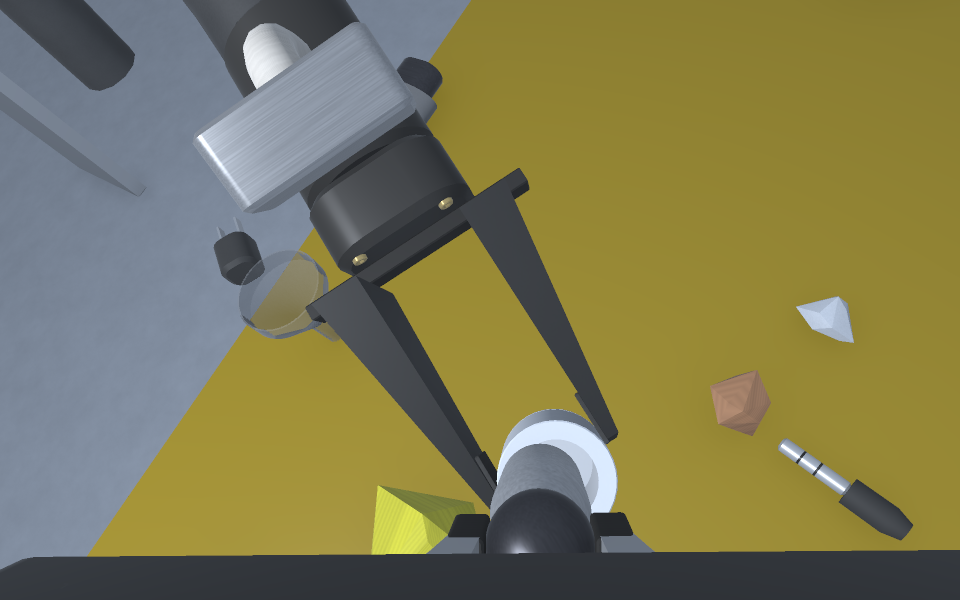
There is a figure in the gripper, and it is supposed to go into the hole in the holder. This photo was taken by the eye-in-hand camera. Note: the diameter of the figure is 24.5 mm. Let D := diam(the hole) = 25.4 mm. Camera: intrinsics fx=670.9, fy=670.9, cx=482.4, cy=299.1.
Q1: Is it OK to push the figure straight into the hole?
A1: No. Swing the figure's rear end 4 degrees toward the bottom of the picture, pivoting on its leading end. Move the figure 5 mm to the right. Then guide it straight in.
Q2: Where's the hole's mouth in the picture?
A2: (556, 480)
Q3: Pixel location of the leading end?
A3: (541, 484)
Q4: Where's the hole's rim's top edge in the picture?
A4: (556, 439)
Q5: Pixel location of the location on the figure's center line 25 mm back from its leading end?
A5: (540, 501)
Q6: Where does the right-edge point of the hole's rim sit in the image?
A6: (598, 481)
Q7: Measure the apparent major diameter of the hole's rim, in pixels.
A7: 84
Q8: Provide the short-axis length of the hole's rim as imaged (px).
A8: 82
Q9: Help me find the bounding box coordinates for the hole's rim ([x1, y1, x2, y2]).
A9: [515, 439, 598, 522]
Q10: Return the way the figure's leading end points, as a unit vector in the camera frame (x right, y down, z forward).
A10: [0.09, 0.10, 0.99]
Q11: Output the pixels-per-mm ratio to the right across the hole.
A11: 3.3
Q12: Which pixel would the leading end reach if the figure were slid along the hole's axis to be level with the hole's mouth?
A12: (541, 481)
